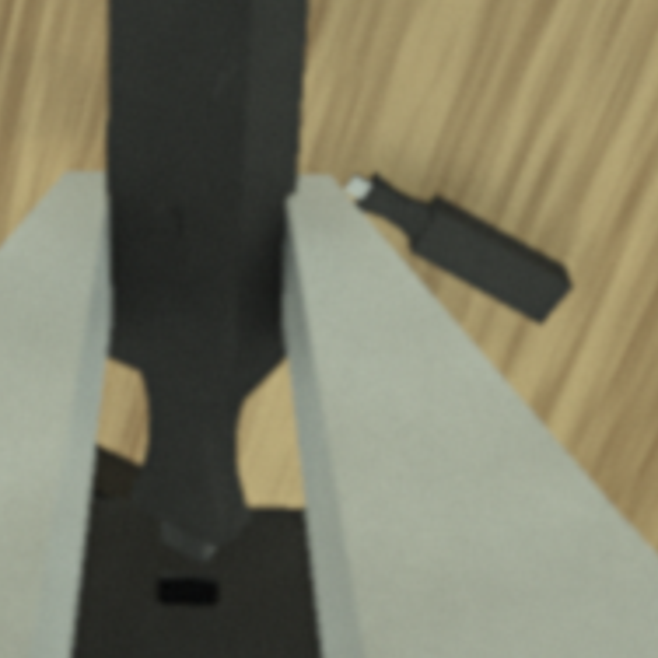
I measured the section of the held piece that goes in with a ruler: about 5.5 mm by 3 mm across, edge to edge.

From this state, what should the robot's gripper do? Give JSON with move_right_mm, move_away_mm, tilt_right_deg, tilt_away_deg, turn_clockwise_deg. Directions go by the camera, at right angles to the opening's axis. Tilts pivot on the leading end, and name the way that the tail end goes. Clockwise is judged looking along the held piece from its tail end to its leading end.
{"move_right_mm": -0.1, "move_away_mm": 0.2, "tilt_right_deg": -2, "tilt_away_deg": 0, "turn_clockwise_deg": -32}
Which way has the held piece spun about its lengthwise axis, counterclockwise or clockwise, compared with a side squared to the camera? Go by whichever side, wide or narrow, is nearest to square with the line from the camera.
Clockwise
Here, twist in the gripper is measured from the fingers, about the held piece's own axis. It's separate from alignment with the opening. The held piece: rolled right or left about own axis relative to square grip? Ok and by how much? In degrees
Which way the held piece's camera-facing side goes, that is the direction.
Left, 32 degrees
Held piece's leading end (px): (188, 543)
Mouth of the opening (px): (187, 589)
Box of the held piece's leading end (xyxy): [158, 523, 218, 565]
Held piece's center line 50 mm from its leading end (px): (204, 100)
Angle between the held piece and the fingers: 90 degrees
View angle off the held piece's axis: 47 degrees
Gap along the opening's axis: 6.2 mm
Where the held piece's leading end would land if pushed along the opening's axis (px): (188, 591)
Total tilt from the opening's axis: 2 degrees
